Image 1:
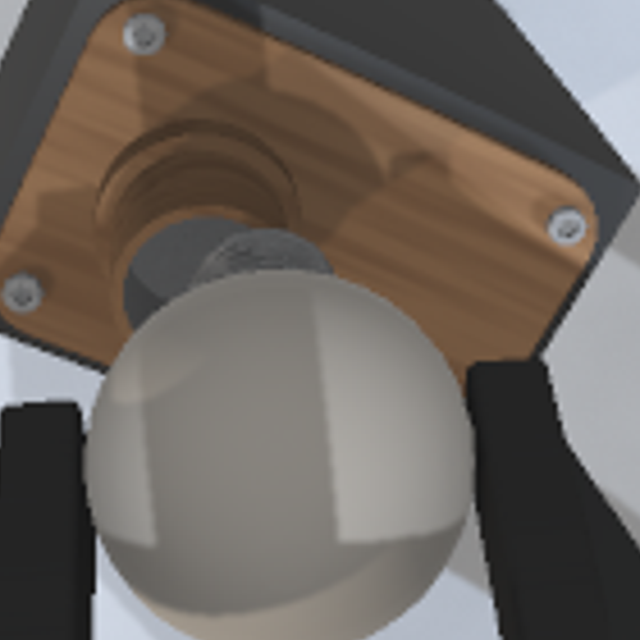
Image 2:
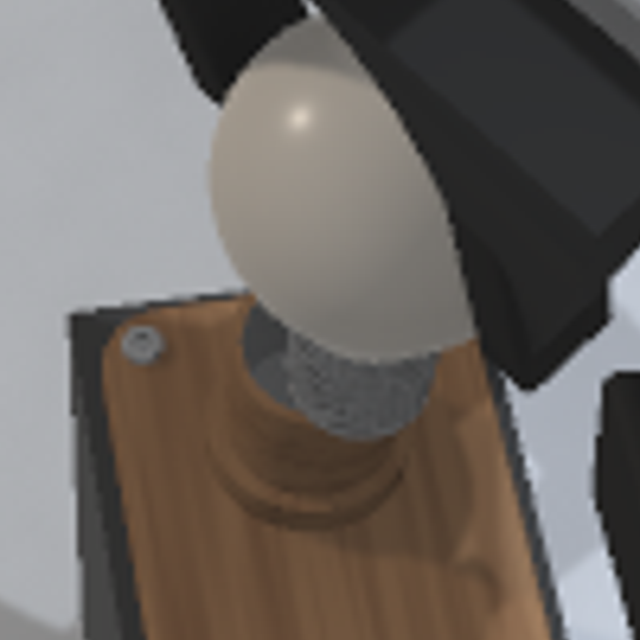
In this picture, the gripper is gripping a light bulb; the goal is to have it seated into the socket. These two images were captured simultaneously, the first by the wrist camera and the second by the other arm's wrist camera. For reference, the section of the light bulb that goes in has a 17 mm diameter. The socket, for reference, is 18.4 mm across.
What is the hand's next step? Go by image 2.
Tilt the light bulb's rear end 2 deg nearer to the camera, pivoting on its leading end. Move the light bulb 4.7 mm to the left and 4.3 mm further from the camera. Then guide it straight in.
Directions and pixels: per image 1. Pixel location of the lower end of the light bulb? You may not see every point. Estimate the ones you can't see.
(264, 296)
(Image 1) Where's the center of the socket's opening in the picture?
(206, 294)
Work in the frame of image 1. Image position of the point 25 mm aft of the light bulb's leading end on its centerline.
(273, 399)
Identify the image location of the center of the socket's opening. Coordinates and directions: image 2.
(322, 344)
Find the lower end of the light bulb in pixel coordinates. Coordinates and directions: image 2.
(358, 377)
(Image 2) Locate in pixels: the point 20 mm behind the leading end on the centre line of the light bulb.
(373, 279)
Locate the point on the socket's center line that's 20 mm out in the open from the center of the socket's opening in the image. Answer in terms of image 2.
(337, 251)
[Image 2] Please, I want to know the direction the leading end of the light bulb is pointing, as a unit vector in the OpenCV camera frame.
[0.01, 0.40, 0.91]
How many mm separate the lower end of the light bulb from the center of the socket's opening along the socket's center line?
1.5 mm
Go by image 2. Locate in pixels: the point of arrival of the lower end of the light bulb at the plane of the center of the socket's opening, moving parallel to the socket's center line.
(357, 383)
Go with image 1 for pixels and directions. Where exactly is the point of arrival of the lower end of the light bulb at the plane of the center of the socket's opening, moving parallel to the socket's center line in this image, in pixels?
(263, 290)
